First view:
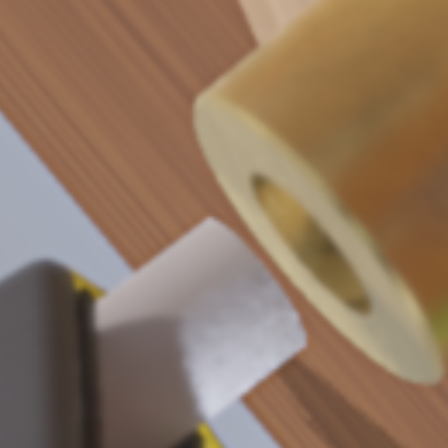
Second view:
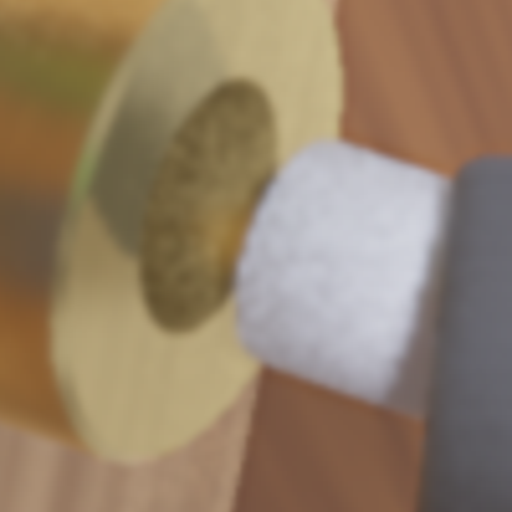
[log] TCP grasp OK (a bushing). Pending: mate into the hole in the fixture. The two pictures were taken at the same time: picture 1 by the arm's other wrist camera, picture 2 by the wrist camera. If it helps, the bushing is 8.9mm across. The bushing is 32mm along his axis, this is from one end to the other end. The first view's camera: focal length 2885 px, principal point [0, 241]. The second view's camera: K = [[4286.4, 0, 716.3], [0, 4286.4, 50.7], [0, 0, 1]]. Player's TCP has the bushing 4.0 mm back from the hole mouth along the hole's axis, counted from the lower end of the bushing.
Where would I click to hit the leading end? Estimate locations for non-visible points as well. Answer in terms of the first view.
[254, 283]
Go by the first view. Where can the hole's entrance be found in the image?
[310, 244]
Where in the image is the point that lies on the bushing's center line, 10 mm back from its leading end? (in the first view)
[113, 390]
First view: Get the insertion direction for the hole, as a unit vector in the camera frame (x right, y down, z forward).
[0.77, -0.63, 0.14]
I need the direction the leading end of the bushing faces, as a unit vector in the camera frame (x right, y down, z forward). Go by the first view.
[0.79, -0.59, 0.16]
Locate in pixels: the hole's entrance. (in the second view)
[210, 206]
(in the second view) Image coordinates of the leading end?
[295, 250]
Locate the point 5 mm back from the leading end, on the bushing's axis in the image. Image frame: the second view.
[410, 290]
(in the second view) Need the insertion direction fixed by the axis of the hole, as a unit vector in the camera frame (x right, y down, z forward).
[-0.90, -0.25, 0.35]
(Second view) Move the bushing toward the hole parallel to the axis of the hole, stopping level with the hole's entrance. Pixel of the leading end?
[206, 222]
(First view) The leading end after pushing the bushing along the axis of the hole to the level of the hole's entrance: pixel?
[308, 238]
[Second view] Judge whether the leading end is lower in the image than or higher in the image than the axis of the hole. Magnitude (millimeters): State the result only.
0.6 mm lower
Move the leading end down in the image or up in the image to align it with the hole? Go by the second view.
Up
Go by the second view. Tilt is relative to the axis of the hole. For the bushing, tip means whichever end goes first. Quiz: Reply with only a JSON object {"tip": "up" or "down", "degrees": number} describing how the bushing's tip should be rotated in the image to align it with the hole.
{"tip": "down", "degrees": 2}
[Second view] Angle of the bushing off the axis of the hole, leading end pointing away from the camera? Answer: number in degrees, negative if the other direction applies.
-2
